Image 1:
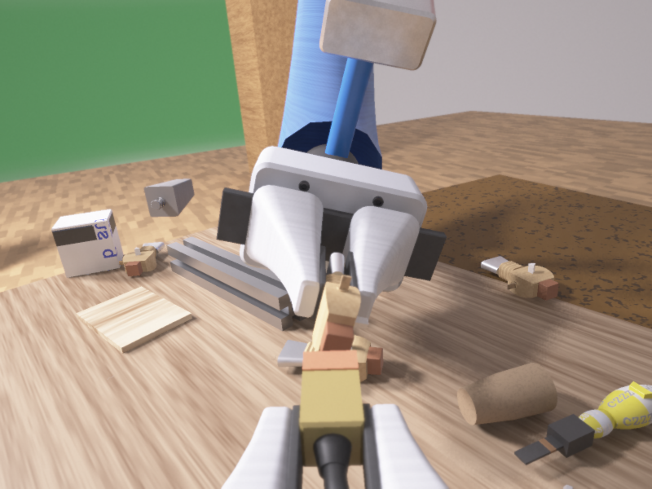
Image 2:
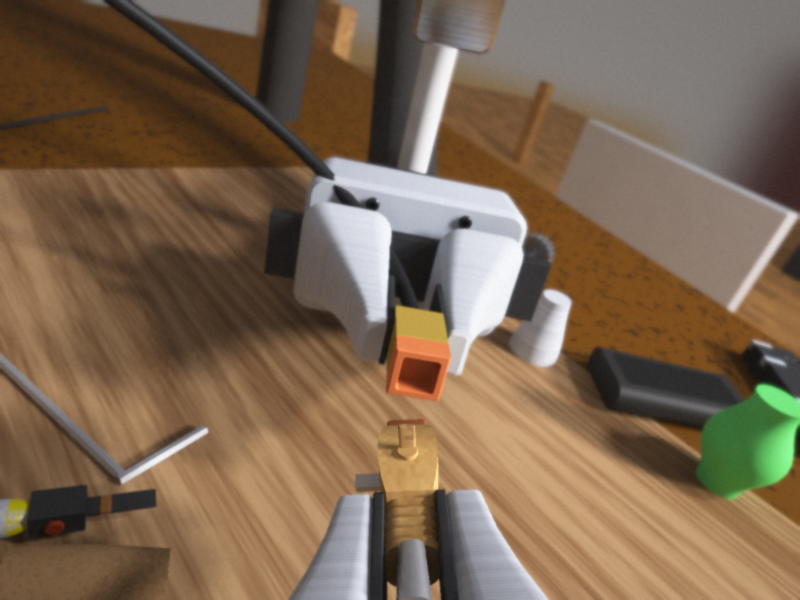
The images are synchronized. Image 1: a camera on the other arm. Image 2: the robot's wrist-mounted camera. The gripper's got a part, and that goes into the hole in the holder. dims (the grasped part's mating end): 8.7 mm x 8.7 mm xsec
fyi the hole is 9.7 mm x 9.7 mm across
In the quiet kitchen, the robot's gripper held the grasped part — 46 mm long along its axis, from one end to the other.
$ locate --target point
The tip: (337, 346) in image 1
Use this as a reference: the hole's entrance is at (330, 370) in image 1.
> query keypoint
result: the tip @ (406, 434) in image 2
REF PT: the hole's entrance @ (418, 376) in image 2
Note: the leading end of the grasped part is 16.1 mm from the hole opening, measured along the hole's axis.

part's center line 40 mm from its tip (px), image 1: (334, 279)
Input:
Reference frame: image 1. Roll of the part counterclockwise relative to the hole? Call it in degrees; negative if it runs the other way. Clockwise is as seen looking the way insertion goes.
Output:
14
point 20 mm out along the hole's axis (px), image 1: (329, 325)
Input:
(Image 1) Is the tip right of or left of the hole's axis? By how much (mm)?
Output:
right, 2.2 mm
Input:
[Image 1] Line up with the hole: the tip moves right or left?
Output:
left
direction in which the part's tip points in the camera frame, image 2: [-0.02, -0.45, 0.89]
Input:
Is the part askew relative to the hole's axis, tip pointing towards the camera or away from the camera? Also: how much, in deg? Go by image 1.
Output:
0°
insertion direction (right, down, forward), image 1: [0.01, 0.44, -0.90]
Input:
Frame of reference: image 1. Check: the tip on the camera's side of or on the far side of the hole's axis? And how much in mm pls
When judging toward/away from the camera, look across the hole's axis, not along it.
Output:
far side, 5.3 mm
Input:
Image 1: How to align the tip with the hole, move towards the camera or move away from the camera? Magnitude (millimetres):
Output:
towards, 5.3 mm
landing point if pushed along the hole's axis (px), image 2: (405, 391)
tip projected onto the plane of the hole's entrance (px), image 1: (339, 385)
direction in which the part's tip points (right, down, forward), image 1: [0.01, 0.44, -0.90]
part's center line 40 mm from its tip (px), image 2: (413, 597)
